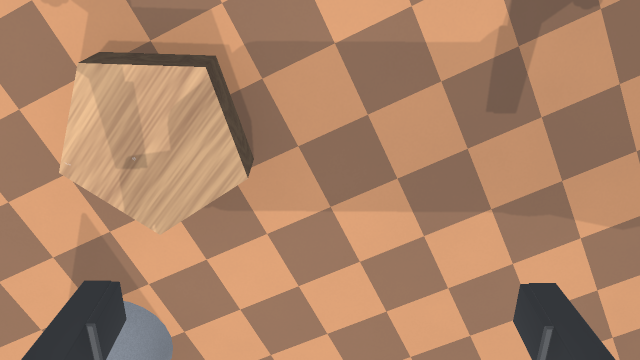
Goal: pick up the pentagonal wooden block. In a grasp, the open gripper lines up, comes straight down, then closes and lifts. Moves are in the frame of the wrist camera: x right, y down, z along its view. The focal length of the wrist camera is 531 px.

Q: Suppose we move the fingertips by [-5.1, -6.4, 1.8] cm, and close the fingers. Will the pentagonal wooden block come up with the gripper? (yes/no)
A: yes

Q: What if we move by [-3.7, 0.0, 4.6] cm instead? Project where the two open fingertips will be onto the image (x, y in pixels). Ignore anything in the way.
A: [64, 269] and [356, 271]

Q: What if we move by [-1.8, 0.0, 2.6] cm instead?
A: [97, 280] and [425, 282]

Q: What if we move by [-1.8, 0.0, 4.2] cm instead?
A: [117, 271] and [415, 272]

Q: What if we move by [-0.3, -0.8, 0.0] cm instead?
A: [110, 267] and [502, 269]
